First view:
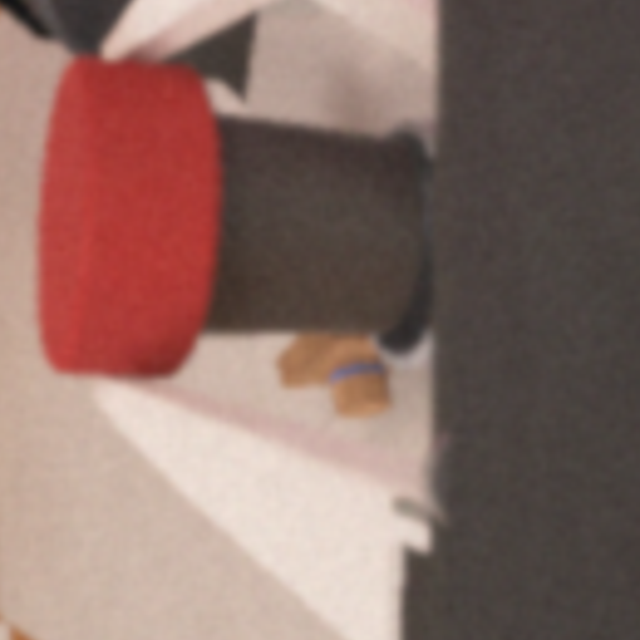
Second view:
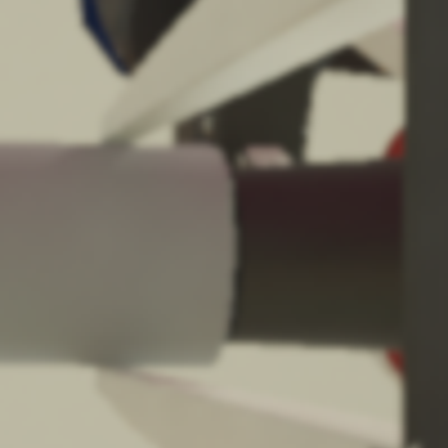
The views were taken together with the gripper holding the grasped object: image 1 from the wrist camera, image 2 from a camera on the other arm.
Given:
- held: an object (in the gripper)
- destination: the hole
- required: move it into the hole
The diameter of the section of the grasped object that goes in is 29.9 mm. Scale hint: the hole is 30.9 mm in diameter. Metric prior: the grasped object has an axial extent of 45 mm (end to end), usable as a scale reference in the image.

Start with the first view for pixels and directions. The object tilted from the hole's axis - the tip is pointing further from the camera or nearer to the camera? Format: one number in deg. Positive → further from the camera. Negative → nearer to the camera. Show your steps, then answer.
If it were straight, the object would be seen about 68° from end-on
It's seen about 68° from end-on
Its back end leans 68 - 68 = 0°
Answer: 0
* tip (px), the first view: (383, 234)
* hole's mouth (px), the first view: (398, 243)
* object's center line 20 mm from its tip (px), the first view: (242, 225)
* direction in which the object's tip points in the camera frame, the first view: [0.98, 0.07, 0.18]
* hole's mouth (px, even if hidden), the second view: (212, 257)
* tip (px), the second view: (224, 255)
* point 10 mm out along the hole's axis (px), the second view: (275, 258)
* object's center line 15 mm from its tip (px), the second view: (320, 254)
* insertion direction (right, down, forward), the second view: [-1.00, -0.02, -0.09]
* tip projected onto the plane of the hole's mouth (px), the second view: (215, 255)
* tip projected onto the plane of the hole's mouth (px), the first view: (392, 235)
